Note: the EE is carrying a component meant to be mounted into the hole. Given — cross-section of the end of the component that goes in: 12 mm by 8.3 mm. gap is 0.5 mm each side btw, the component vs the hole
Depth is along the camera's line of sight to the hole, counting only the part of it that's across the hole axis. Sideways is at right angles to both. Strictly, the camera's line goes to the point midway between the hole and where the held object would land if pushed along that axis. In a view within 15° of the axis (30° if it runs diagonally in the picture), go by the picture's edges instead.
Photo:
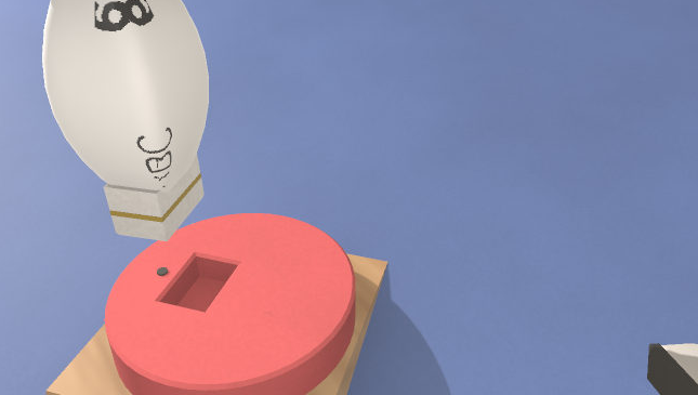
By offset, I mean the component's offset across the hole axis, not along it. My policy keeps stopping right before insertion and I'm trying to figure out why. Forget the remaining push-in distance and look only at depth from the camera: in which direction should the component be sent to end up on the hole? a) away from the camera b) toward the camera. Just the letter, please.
a

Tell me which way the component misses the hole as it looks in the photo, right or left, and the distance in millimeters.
Left, 4.2 millimeters

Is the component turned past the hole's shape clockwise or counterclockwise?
counterclockwise

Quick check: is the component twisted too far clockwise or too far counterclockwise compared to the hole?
counterclockwise

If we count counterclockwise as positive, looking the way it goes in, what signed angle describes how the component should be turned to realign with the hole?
-2.8°

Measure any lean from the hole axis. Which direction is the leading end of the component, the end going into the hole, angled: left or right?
right

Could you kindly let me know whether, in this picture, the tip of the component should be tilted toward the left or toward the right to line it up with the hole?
The tip should be tilted toward the left.
